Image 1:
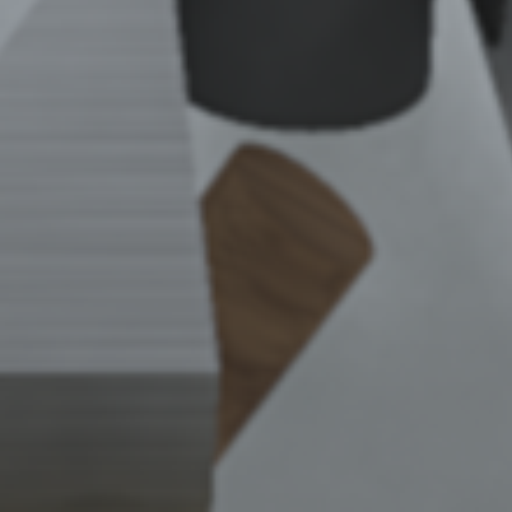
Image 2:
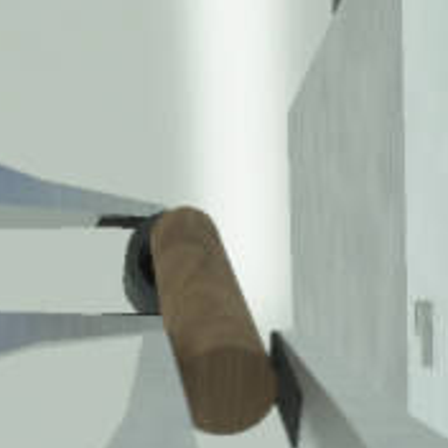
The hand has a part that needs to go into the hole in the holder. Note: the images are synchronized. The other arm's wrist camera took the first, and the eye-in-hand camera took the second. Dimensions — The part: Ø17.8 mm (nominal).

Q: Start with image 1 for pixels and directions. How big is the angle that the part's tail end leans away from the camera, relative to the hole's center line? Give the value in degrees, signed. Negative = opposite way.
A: -6
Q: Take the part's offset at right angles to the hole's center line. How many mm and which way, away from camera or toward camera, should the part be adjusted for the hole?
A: 1.4 mm toward the camera.
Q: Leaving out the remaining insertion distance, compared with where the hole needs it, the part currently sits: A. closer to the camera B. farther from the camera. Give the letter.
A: B
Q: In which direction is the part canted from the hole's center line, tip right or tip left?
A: Right
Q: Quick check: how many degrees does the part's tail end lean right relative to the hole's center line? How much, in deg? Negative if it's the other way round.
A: -32
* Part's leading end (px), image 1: (303, 201)
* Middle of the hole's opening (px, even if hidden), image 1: (291, 63)
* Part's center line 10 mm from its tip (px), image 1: (250, 273)
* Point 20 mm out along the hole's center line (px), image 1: (285, 239)
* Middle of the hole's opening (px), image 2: (175, 258)
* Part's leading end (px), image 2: (184, 239)
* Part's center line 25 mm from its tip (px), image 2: (195, 276)
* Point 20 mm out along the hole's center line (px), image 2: (182, 243)
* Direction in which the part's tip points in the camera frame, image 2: [-0.04, -0.39, 0.92]
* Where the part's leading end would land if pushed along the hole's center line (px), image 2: (179, 251)
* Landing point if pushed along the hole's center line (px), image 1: (308, 58)
